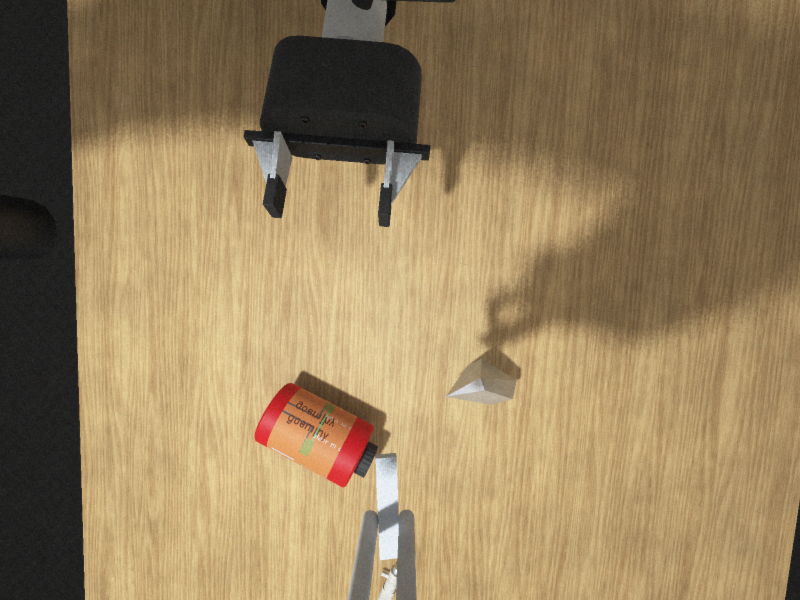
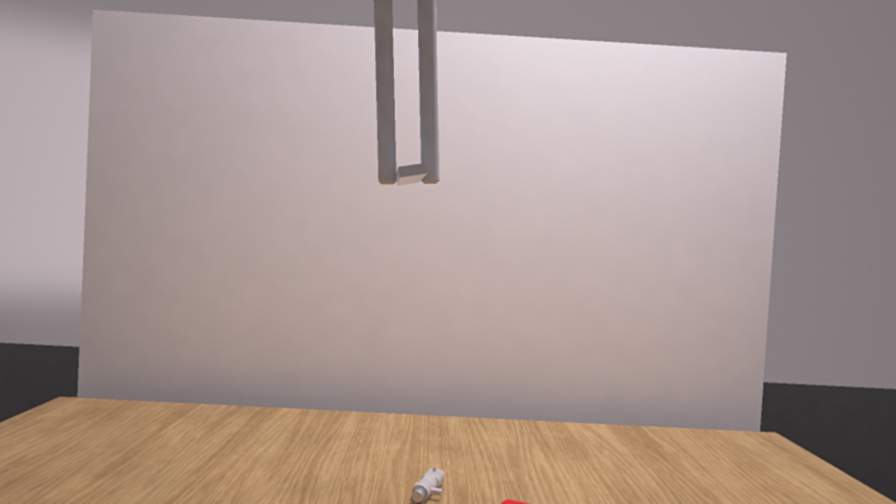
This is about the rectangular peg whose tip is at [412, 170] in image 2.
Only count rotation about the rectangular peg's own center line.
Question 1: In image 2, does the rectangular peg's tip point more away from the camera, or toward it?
Toward
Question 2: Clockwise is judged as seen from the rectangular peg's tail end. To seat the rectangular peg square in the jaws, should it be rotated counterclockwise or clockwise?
Counterclockwise
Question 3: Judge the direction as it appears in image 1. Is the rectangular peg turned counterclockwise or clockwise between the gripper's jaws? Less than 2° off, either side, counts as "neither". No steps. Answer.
Counterclockwise
